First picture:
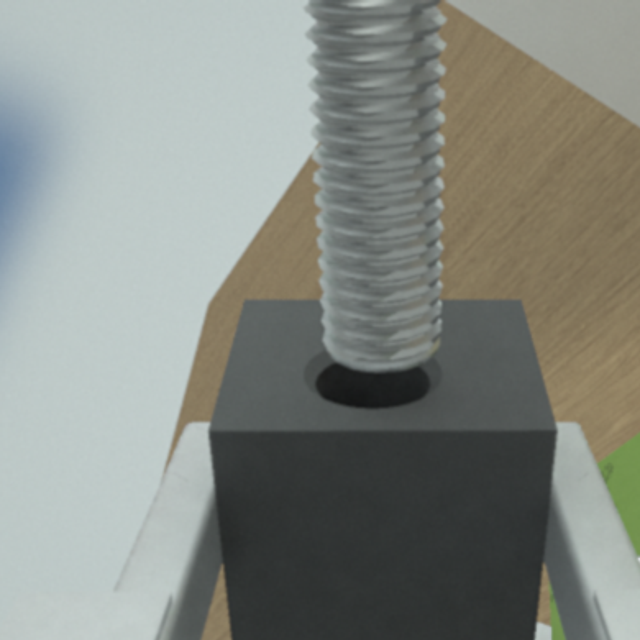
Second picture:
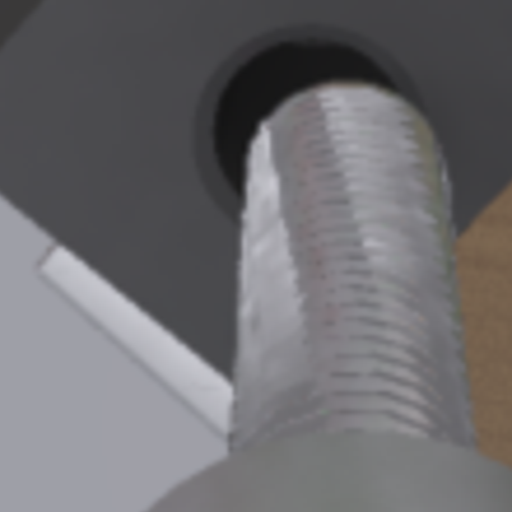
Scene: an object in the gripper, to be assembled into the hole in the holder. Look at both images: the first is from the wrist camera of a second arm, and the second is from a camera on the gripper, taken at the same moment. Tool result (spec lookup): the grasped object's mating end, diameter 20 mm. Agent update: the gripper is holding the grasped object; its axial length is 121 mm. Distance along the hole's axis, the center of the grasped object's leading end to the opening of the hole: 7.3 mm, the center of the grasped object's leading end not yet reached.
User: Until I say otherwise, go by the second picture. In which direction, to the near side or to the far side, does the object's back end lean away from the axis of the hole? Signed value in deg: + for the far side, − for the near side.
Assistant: +1
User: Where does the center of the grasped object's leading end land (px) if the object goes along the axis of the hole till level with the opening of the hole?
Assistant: [347, 149]
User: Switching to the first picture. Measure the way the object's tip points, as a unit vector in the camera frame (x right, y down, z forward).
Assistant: [0.01, 0.85, 0.53]
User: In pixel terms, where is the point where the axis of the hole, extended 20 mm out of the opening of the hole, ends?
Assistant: [372, 266]
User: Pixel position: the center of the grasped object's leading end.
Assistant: [382, 345]
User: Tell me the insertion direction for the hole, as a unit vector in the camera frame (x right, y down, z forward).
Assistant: [-0.01, 0.86, 0.52]
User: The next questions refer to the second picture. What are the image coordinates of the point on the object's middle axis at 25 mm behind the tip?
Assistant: [349, 261]
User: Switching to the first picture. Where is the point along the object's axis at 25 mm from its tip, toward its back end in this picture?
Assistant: [379, 203]
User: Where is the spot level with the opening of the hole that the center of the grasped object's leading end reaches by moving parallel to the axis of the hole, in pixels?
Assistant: [382, 382]
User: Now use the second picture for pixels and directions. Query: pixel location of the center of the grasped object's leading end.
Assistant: [347, 171]
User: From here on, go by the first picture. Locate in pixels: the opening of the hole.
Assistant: [372, 372]
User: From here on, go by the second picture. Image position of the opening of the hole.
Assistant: [310, 139]
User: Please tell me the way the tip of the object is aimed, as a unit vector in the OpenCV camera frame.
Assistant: [-0.02, -0.42, 0.91]
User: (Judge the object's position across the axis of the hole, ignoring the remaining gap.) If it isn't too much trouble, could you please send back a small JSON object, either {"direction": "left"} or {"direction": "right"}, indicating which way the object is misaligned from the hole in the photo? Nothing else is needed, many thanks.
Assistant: {"direction": "right"}
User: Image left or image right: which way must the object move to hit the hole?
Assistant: Image left
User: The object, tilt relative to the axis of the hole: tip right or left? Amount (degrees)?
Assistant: 0°
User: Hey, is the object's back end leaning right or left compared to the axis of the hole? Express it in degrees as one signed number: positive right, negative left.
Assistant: 0
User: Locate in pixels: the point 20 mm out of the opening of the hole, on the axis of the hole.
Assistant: [309, 201]
